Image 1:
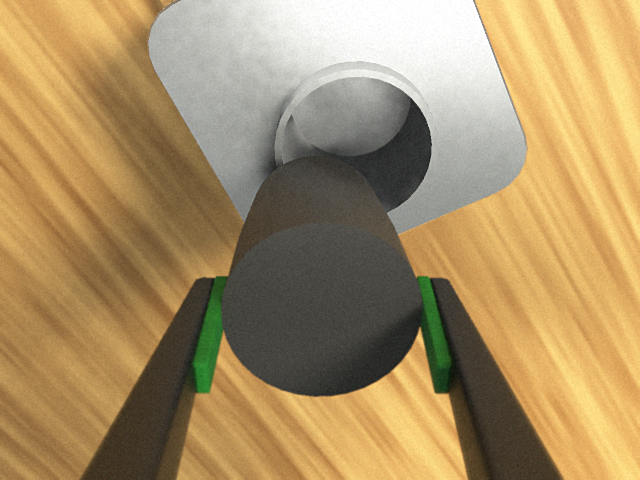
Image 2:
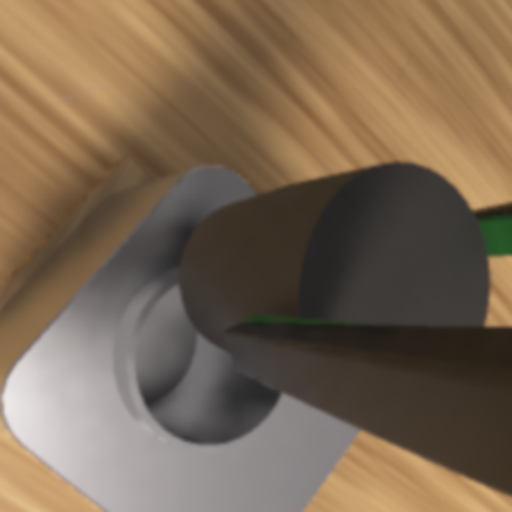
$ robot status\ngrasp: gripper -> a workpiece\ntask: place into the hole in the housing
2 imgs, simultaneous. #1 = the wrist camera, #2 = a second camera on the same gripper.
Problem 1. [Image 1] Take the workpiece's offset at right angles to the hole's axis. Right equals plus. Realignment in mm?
9 mm

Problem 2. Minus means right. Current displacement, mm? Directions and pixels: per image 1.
9 mm

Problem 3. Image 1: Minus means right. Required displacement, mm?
-9 mm

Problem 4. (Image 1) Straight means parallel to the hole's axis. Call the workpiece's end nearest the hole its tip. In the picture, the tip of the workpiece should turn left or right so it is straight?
right

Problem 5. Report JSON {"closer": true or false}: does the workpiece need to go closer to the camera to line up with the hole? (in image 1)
{"closer": true}
